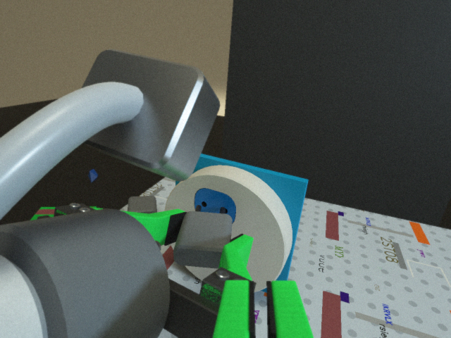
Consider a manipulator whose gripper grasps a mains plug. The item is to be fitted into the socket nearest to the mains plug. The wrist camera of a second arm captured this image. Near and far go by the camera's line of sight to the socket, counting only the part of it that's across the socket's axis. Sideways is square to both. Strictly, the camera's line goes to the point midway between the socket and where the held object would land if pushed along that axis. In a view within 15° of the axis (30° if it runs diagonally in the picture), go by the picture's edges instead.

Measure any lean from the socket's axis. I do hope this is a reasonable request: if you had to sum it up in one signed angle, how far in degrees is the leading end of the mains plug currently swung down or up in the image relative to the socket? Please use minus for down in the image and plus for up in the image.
+20°
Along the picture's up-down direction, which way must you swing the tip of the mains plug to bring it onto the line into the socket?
Downward
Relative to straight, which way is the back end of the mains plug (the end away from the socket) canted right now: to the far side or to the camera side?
Camera side
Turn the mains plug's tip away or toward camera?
toward
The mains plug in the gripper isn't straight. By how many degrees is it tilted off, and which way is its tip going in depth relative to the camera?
10°, tip away from the camera
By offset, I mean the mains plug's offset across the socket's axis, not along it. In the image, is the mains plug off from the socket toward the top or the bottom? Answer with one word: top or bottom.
top
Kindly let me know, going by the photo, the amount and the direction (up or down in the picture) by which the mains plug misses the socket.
Up, 2 mm
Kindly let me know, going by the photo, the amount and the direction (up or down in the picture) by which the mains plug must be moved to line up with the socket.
Down, 2 mm
